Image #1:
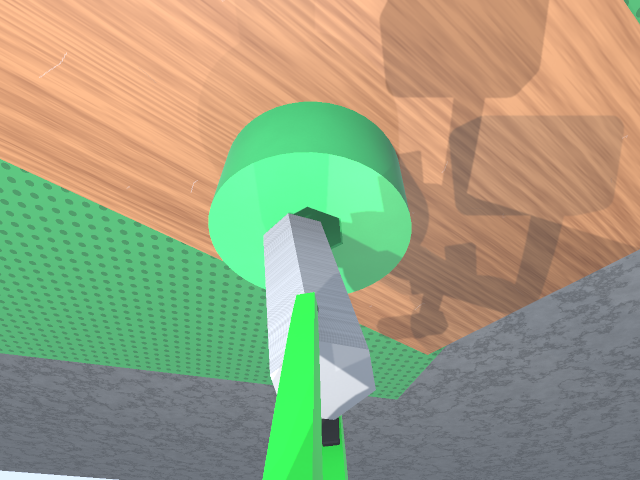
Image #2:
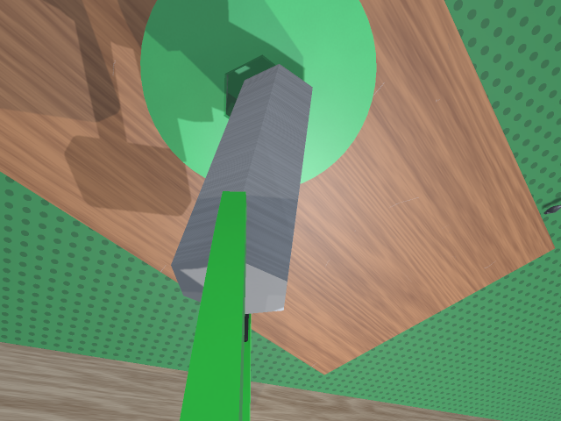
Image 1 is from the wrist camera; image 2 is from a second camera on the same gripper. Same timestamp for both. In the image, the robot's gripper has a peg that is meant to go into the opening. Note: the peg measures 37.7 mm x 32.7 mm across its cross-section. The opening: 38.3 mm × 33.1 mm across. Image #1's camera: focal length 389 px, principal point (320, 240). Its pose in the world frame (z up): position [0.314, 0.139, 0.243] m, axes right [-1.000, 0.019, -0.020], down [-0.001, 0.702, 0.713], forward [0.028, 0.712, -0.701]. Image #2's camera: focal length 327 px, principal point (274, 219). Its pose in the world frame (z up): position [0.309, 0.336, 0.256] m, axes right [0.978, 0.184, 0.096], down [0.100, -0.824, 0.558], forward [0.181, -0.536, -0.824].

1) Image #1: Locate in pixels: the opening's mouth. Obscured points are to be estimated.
(311, 233)

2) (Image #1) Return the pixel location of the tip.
(295, 243)

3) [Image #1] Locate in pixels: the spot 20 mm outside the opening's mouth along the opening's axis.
(310, 259)

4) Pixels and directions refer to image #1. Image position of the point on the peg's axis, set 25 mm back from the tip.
(300, 265)

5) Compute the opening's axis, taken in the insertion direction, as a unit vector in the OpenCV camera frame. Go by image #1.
[0.02, -0.71, 0.70]

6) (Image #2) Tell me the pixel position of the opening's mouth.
(259, 98)

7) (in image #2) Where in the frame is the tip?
(277, 101)

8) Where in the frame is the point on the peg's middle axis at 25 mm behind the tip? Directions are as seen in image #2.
(270, 131)

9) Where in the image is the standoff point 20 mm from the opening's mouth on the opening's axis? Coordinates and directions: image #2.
(261, 109)

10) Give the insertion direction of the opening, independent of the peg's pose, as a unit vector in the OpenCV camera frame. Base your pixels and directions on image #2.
[-0.10, -0.56, 0.82]

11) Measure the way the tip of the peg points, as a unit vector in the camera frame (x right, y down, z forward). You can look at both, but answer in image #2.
[0.14, -0.76, 0.63]

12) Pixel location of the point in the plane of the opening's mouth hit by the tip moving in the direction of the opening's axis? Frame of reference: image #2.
(276, 98)

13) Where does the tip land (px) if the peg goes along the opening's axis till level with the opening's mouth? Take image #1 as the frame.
(296, 235)

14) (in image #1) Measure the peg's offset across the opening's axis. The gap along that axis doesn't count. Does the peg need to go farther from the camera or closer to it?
Closer to the camera, by 2.3 mm.

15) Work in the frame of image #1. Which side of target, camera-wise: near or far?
Far.

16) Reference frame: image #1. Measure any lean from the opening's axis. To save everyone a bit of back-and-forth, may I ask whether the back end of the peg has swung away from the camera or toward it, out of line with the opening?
Toward

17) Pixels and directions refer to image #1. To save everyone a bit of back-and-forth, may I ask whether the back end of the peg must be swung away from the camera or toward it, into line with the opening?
Away

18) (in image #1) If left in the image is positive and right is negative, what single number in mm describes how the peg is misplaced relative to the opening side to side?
+8.6 mm

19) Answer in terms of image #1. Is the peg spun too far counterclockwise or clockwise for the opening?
Counterclockwise

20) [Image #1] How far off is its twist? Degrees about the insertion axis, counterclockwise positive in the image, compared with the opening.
+4

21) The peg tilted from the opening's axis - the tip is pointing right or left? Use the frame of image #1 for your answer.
Left
